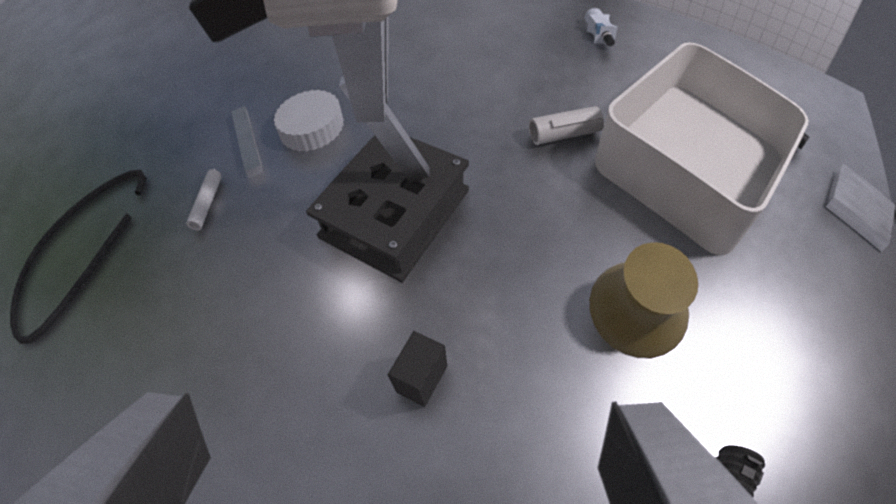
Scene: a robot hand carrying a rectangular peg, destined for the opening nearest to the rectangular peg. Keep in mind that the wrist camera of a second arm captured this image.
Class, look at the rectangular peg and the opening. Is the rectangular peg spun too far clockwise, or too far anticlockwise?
anticlockwise

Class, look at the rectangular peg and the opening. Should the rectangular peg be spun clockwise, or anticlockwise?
clockwise

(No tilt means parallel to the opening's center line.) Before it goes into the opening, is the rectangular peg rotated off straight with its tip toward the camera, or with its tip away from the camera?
It's rotated with its tip toward the camera.

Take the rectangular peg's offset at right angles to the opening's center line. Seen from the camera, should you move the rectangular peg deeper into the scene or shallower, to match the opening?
Shallower

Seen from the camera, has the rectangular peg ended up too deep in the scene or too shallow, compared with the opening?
Too deep

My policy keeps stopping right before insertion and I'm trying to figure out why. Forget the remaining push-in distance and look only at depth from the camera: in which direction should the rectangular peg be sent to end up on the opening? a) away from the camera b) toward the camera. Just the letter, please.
b

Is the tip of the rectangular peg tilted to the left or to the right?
The tip is tilted to the right.

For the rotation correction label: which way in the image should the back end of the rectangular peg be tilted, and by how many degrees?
Right, 21°

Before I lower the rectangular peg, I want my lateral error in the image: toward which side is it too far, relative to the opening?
The right.

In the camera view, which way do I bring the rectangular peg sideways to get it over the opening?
To the left
